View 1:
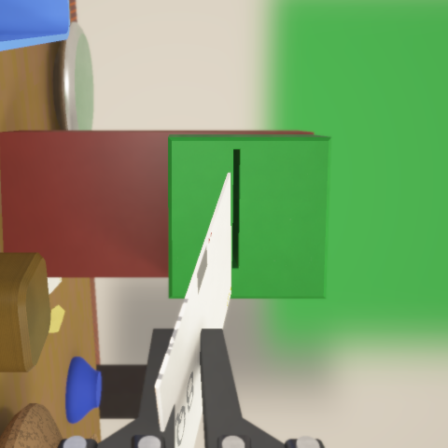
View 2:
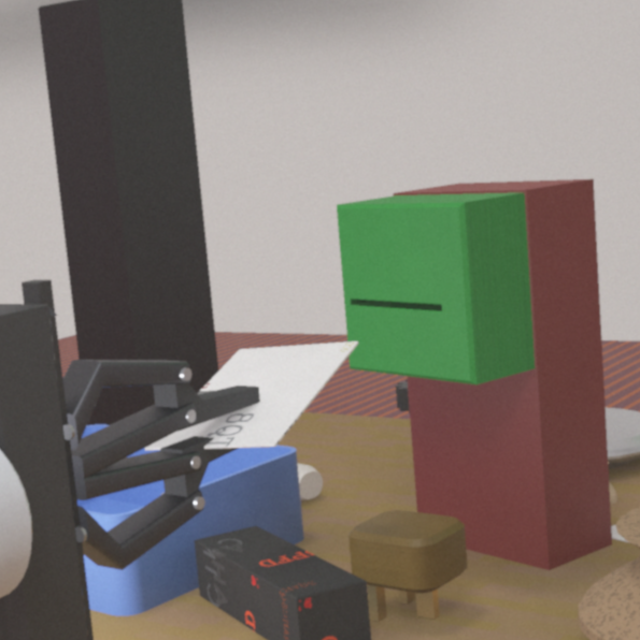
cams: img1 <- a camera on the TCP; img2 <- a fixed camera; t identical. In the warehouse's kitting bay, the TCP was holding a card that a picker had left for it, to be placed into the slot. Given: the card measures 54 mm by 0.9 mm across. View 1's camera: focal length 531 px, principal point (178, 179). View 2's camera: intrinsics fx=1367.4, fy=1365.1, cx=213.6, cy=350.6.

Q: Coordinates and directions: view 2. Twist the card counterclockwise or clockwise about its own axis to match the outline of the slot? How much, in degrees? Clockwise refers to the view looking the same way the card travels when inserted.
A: 0°
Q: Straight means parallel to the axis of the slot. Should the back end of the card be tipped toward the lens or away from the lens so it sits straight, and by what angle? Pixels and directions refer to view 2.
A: Away from the lens, 22°
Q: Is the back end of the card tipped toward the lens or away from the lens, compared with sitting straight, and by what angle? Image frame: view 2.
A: Toward the lens, 22°
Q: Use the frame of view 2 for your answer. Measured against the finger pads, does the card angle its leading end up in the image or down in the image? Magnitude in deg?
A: Up, 14°
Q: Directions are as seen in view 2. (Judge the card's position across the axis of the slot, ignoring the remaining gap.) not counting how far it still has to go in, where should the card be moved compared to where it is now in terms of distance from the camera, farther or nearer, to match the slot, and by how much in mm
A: nearer, 1.6 mm
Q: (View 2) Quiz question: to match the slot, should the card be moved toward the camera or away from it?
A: Toward it
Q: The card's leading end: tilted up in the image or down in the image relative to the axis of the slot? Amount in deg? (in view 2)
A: Up, 19°
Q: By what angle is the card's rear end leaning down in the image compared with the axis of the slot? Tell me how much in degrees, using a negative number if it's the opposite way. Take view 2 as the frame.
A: 19
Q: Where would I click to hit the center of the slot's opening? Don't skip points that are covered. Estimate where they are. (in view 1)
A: (236, 209)
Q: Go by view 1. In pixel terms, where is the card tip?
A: (229, 236)
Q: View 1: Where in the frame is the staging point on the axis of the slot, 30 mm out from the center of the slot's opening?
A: (243, 222)
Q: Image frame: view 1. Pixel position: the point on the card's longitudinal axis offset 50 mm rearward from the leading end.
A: (199, 343)
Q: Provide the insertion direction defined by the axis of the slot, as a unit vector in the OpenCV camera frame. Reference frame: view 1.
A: [0.00, -0.12, 0.99]
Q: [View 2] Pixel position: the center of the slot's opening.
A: (394, 305)
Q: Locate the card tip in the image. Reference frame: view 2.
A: (297, 346)
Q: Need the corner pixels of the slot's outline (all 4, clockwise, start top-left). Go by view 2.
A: (349, 298), (441, 304), (441, 311), (350, 305)
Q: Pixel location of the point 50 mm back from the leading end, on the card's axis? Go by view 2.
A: (248, 402)
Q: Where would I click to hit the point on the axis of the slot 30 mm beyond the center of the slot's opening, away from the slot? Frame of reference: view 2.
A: (342, 316)
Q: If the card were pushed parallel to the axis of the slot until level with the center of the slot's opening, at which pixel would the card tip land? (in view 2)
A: (395, 323)
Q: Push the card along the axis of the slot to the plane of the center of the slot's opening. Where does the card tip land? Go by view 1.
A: (218, 209)
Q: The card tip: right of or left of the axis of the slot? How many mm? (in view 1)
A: Left, 8.3 mm
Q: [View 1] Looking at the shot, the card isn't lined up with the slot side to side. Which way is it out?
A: Left
